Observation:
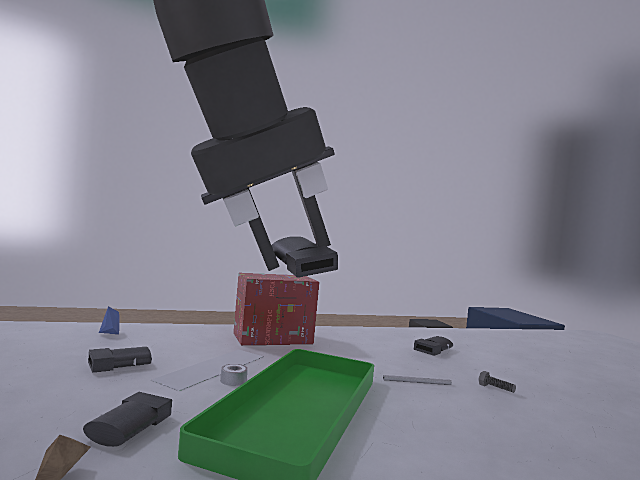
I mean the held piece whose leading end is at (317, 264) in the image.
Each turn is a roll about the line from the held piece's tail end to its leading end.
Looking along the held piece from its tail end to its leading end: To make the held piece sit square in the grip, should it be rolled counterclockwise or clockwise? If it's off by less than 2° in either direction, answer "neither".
clockwise
